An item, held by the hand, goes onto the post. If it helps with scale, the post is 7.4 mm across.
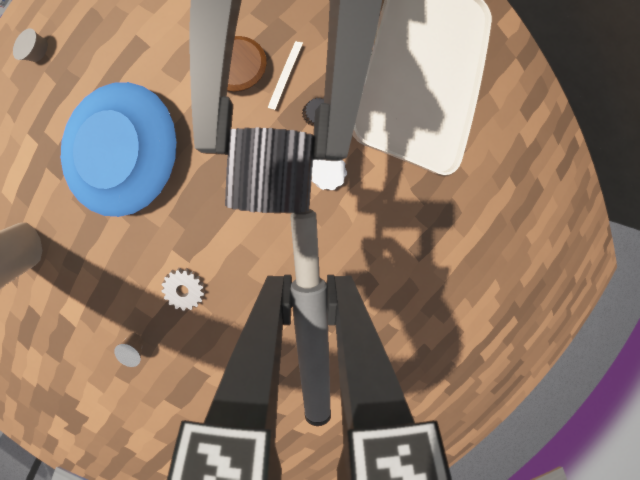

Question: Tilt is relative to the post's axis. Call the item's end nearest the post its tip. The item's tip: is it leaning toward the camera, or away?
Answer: toward
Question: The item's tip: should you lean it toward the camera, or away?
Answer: away
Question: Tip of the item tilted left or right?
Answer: Left
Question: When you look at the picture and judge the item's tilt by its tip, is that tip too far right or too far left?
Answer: The tip is too far left.
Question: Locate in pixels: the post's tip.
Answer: (303, 211)
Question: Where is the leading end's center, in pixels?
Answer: (267, 206)
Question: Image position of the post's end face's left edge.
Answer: (293, 212)
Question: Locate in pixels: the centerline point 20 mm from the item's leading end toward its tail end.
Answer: (272, 133)
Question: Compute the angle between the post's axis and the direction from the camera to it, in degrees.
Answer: 72.6°
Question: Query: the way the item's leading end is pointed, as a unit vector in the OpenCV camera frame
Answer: [-0.08, 0.97, 0.22]
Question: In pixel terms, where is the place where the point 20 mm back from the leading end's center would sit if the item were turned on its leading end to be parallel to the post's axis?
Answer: (260, 133)
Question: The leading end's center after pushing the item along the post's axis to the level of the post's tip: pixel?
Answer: (268, 216)
